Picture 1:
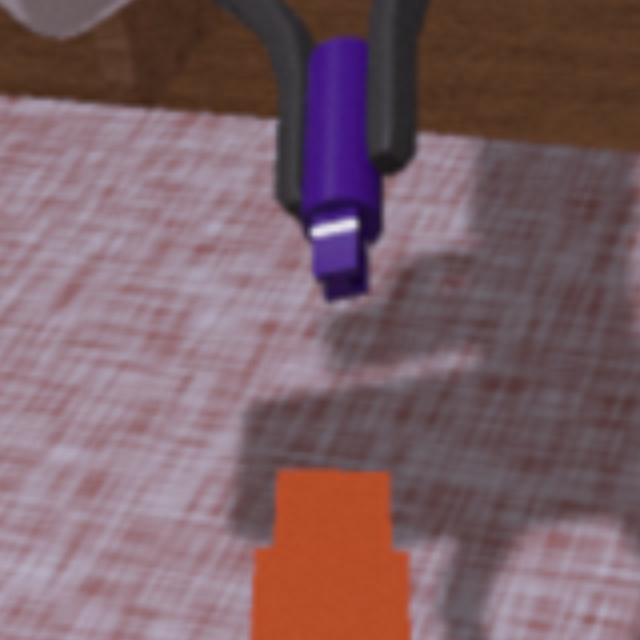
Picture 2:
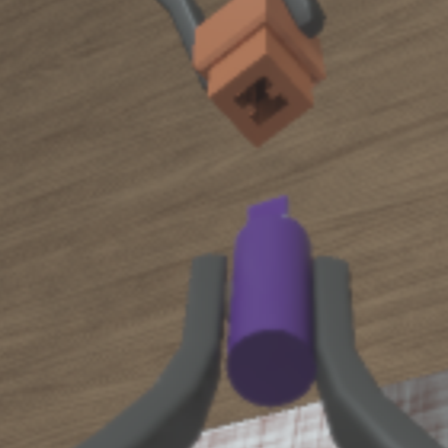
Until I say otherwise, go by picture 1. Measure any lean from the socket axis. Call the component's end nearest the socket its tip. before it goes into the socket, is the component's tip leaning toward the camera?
no
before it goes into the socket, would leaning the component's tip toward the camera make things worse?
no
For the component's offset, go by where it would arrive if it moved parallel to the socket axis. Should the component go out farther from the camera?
No
